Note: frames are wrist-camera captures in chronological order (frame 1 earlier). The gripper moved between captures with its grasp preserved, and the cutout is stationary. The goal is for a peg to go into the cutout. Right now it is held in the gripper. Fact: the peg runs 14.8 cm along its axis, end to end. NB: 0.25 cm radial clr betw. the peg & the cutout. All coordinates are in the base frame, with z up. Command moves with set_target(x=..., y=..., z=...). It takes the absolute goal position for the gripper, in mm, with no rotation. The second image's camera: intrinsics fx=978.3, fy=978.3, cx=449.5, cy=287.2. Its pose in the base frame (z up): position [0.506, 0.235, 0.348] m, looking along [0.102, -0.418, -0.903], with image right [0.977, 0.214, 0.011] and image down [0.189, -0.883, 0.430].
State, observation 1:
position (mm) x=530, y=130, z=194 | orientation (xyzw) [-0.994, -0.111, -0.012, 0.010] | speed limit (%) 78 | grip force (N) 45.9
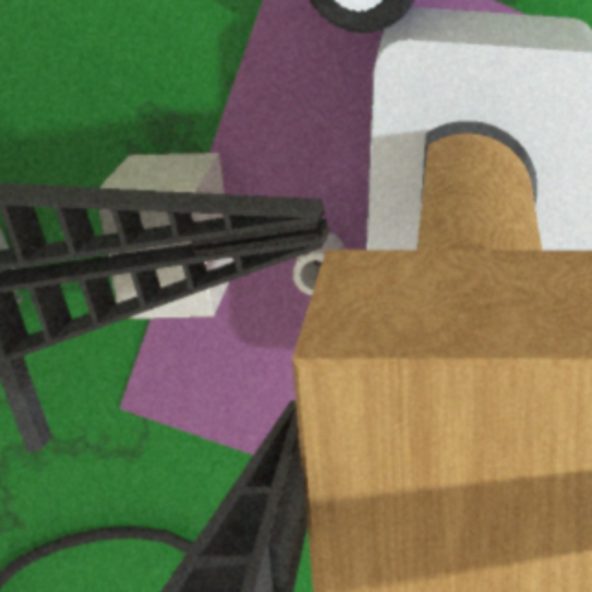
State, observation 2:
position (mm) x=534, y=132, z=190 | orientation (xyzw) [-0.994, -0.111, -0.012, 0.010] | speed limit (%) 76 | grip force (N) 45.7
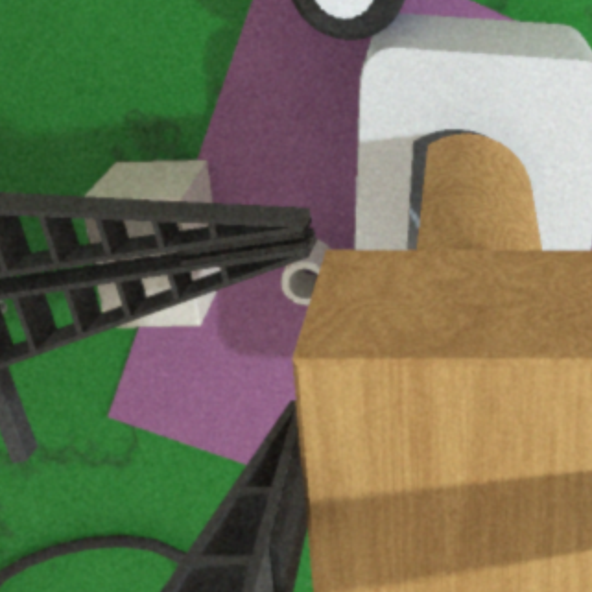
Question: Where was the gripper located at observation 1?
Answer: x=530, y=130, z=194
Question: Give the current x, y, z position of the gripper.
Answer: x=534, y=132, z=190
